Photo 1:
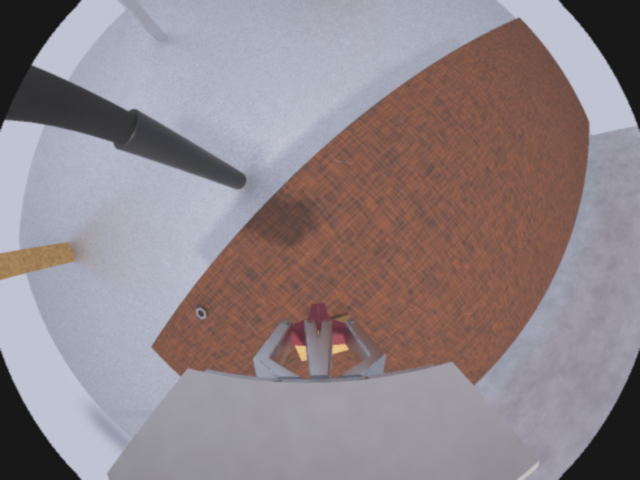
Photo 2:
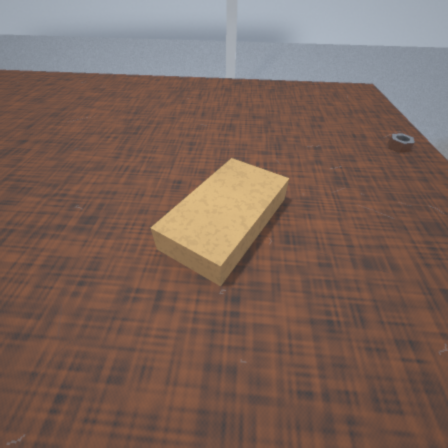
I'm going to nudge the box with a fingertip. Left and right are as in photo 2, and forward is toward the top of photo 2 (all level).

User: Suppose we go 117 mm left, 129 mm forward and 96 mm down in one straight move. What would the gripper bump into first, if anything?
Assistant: Nothing
